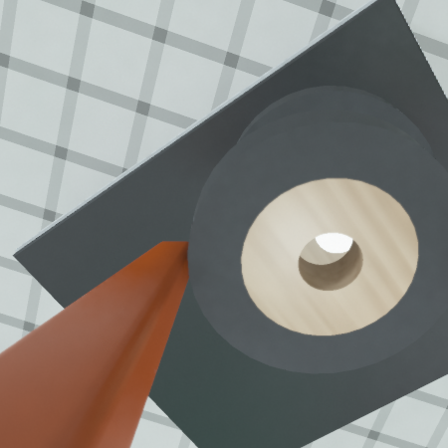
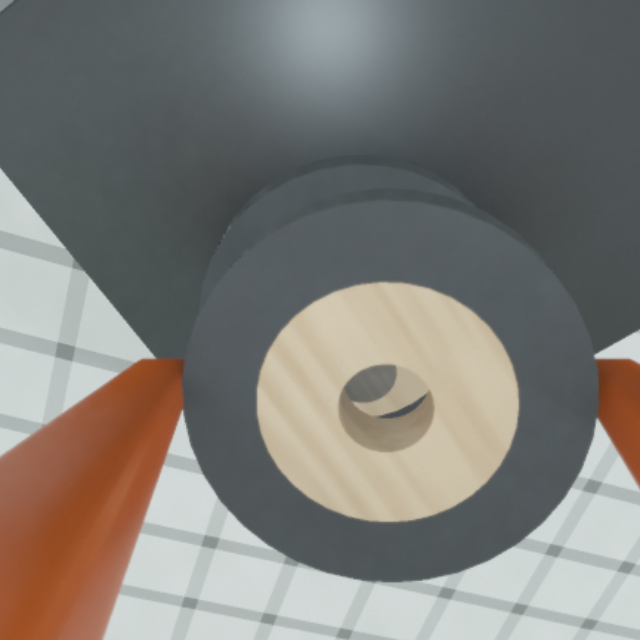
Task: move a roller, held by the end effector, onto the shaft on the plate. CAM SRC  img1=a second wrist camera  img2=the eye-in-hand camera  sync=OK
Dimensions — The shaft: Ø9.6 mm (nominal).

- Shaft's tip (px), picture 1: (337,232)
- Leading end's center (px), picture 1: (323,238)
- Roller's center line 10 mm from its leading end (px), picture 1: (330,261)
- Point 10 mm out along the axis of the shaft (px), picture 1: (341,252)
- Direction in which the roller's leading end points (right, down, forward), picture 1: [-0.08, -0.44, 0.89]
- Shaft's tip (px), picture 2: (363,373)
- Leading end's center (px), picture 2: (386,378)
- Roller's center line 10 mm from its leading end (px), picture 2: (385,407)
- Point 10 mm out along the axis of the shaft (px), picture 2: (366,404)
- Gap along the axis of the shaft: 0.0025 m
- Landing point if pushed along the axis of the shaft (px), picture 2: (385,371)
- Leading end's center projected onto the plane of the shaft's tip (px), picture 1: (322,233)
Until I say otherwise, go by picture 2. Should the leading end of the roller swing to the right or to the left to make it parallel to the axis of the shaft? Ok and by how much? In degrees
Left, 4°
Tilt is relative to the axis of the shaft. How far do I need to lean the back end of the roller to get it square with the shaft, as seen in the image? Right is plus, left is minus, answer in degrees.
4°
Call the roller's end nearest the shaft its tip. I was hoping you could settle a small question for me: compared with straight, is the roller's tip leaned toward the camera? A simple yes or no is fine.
No
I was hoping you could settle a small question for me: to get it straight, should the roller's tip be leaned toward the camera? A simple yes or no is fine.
Yes
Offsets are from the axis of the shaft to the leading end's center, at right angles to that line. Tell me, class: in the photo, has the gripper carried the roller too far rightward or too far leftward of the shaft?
It has carried it too far rightward.
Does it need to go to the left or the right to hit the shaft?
left
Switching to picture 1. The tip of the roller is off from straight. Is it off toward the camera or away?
toward
